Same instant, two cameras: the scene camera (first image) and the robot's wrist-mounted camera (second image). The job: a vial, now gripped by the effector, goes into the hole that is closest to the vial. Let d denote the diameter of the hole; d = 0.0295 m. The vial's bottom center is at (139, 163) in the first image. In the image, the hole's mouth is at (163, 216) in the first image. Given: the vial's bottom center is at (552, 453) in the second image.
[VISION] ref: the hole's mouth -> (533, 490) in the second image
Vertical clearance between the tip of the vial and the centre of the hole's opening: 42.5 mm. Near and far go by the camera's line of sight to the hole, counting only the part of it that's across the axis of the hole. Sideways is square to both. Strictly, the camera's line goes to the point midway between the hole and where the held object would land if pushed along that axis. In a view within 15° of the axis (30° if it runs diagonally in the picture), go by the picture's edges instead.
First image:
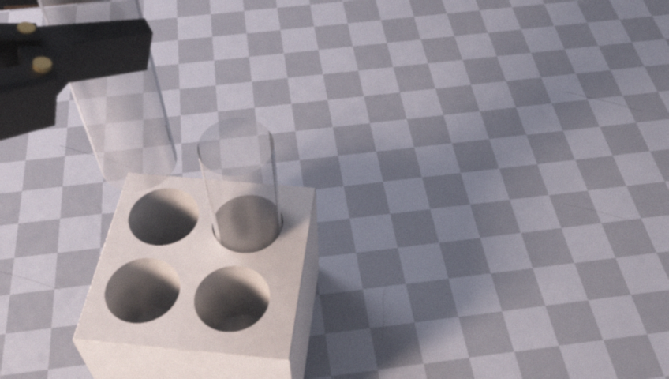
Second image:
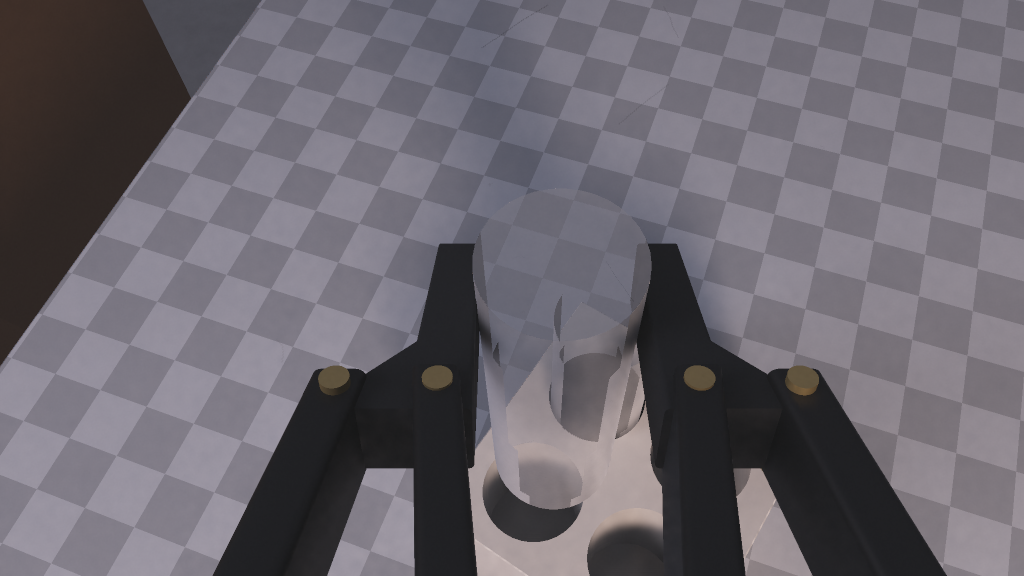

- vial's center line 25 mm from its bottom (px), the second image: (554, 415)
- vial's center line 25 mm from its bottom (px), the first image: (125, 117)
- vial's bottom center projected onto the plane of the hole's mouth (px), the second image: (550, 503)
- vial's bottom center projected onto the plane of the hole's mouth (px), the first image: (159, 227)
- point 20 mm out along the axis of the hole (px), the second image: (532, 468)

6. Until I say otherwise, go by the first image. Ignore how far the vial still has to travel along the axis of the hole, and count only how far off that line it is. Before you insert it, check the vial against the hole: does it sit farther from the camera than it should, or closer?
Closer

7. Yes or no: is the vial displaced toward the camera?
Yes
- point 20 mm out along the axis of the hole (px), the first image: (155, 187)
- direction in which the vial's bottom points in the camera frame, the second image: [0.02, 0.50, 0.86]

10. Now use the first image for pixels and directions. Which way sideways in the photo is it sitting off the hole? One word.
left

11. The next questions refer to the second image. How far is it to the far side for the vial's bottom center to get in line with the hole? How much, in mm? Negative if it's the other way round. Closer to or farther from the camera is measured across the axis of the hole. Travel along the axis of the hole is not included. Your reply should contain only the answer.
3.6

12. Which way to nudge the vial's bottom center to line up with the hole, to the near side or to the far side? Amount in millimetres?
3.6 mm to the far side
